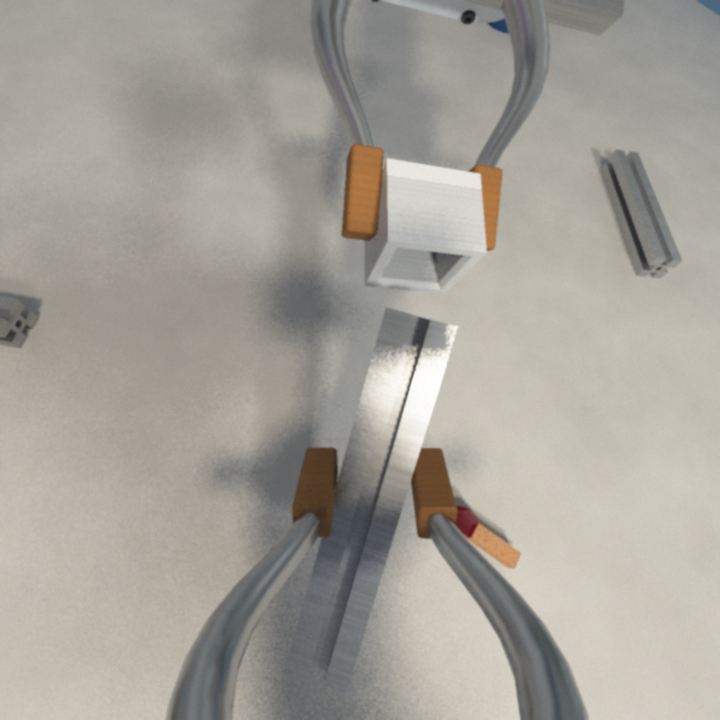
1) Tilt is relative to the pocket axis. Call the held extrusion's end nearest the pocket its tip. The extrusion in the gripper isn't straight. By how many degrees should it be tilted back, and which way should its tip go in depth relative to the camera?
19°, tip away from the camera
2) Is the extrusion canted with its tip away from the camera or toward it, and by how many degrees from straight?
Tip toward the camera, 19°
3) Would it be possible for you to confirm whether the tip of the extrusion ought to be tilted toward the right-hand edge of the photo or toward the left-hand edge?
It ought to be tilted toward the left-hand edge.
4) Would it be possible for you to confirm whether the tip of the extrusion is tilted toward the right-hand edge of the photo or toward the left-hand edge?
It is tilted toward the right-hand edge.
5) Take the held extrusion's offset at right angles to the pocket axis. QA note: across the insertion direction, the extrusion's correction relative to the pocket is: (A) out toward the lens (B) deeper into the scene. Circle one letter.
B
